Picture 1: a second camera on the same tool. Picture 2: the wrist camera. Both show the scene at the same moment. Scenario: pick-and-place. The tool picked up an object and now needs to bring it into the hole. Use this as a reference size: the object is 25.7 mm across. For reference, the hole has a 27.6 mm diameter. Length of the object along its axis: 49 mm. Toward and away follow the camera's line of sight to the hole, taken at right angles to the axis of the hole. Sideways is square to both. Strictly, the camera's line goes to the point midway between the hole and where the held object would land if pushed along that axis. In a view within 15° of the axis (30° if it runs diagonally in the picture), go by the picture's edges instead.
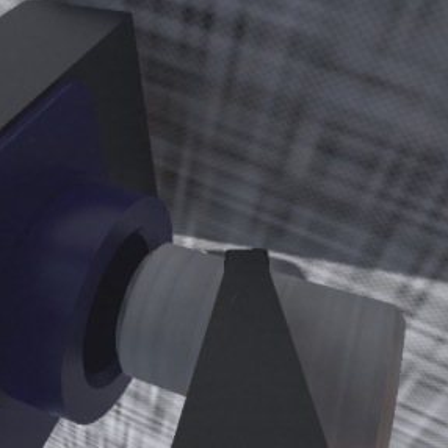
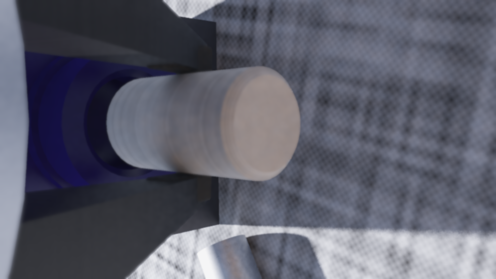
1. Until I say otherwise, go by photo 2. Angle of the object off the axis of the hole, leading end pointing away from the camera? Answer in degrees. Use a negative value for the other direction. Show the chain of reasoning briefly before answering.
Leading end at (143, 123)
30 mm back along its center line: (211, 123)
If it were straight, that would be at (212, 123)
The difference has a component of 0.6 px toward the camera
At about 3.02 px/mm, that's 0.6 / 3.02 = 0.2 mm
Its tail end leans asin(0.2 / 30) = 0° that way
So: 0

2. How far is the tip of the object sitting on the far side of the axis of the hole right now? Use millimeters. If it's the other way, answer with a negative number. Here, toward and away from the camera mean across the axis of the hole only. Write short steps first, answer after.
Photo 2: leading end at (143, 123), hole at (133, 123)
Photo 1: leading end at (143, 304), hole at (126, 303)
Let g be the gap along the axis, d the offset away from photo 2's camera, and s the offset downward in photo 2
s ≈ -0.1 mm
In photo 2 it looks 2.6 mm out along the axis: 0.54 g + 0.84 d = 2.6
In photo 1 it looks 3.3 mm out along the axis: 0.93 g + 0.2 d + 0.32 s = 3.3
Solving: g = 3.4 mm, d = 0.9 mm
So: 0.9
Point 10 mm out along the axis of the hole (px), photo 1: (171, 318)
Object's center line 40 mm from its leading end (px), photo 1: (341, 367)
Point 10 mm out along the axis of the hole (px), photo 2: (153, 123)
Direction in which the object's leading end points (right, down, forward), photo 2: [-0.72, -0.02, 0.70]
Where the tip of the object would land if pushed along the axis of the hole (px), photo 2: (136, 123)
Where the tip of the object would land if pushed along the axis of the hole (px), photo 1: (129, 299)
